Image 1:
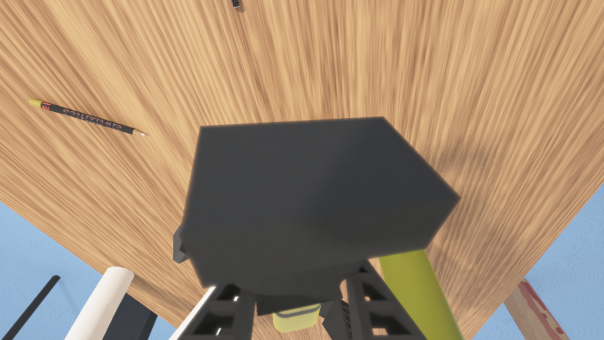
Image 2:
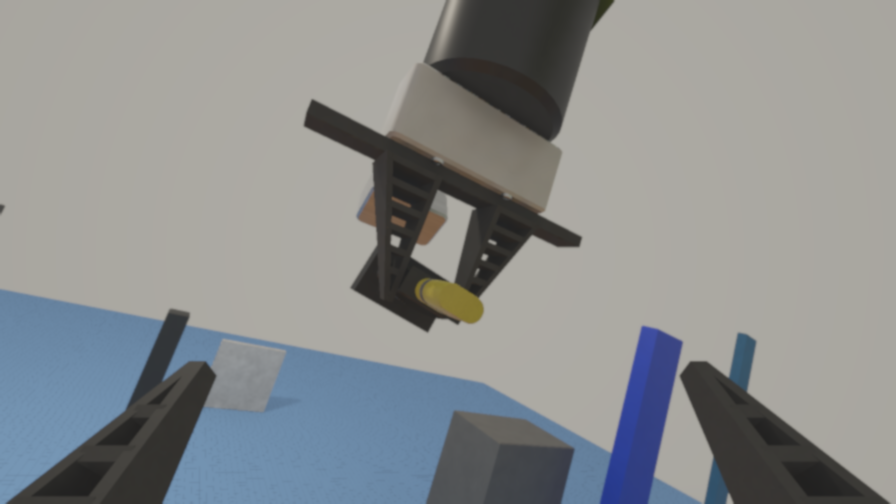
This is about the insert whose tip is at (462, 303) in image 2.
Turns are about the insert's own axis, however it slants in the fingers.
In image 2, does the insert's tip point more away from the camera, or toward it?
toward
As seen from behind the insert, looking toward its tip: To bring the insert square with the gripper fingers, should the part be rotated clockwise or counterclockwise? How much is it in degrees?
clockwise, 12.2°
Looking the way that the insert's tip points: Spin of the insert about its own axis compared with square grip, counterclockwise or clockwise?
counterclockwise
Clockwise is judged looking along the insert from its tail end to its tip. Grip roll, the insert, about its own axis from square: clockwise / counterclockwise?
counterclockwise
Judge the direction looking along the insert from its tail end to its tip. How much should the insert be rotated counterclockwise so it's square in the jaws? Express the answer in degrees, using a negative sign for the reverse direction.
-12.2
